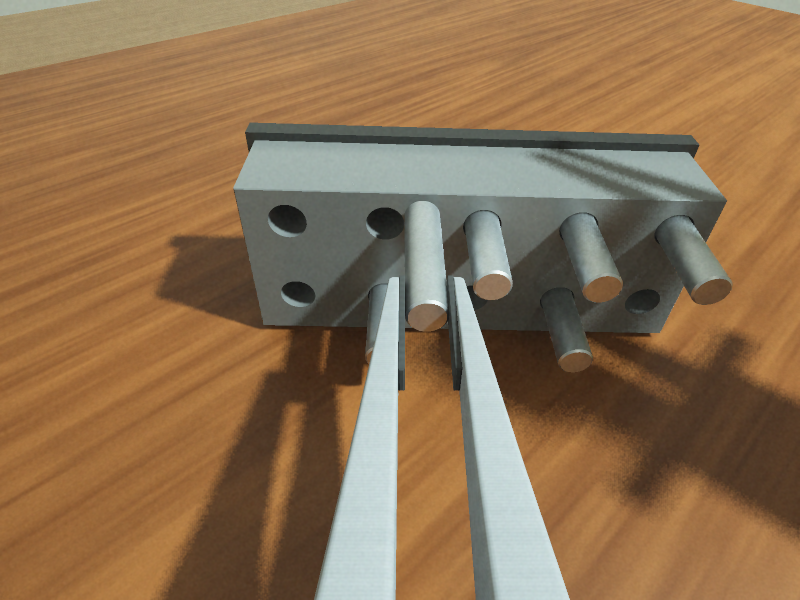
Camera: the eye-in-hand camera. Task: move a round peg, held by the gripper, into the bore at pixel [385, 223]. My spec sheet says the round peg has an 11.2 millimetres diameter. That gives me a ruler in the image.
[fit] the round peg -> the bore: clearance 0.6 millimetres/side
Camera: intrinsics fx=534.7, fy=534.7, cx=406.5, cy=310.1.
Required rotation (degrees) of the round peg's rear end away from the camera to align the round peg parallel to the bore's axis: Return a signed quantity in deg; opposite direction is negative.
0.0
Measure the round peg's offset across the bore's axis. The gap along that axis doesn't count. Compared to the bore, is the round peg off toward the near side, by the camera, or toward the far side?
Toward the near side, 5 mm.
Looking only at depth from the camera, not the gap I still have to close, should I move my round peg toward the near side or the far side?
Toward the far side.
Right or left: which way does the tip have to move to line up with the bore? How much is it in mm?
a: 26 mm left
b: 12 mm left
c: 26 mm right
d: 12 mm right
b
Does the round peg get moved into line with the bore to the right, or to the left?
left
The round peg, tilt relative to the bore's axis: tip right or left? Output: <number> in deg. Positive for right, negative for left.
-0.5
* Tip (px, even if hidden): (422, 215)
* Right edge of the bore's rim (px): (404, 224)
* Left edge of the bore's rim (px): (365, 223)
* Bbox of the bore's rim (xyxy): [366, 207, 404, 239]
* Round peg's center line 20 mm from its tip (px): (424, 254)
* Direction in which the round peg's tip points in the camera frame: [-0.01, -0.69, 0.73]
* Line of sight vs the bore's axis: 34.3°
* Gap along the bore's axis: 2 mm
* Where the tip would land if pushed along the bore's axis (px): (421, 212)
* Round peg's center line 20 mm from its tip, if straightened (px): (423, 254)
